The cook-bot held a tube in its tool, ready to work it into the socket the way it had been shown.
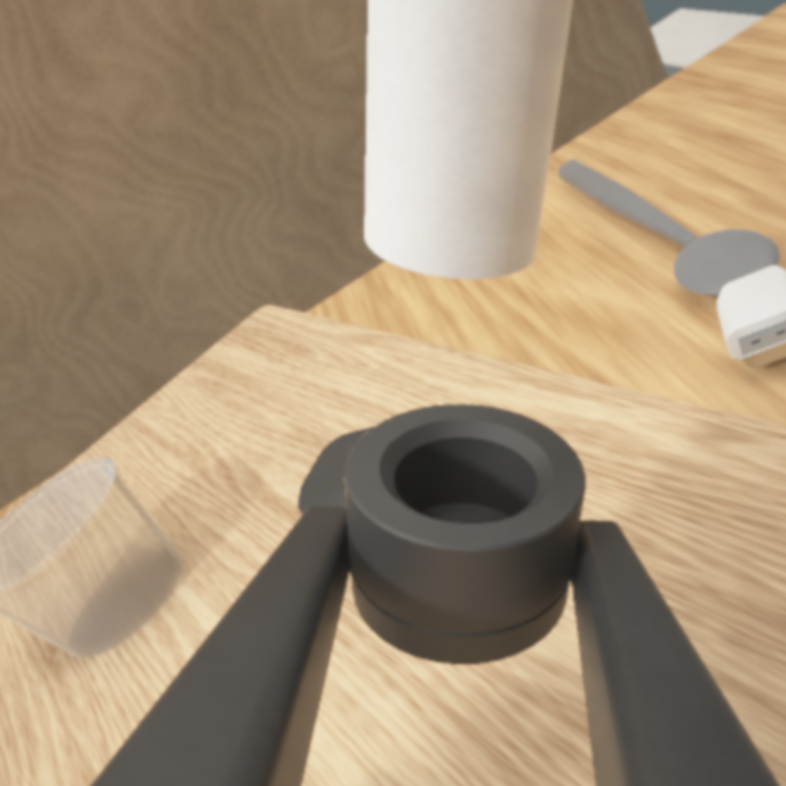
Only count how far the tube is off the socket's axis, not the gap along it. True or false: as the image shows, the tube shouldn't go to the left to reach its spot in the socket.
True
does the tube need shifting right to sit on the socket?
yes
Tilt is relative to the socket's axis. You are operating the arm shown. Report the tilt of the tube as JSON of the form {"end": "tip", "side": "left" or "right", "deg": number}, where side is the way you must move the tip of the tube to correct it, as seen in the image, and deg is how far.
{"end": "tip", "side": "right", "deg": 3}
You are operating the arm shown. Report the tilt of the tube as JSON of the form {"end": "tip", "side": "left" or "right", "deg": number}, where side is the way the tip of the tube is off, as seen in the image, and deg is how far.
{"end": "tip", "side": "left", "deg": 3}
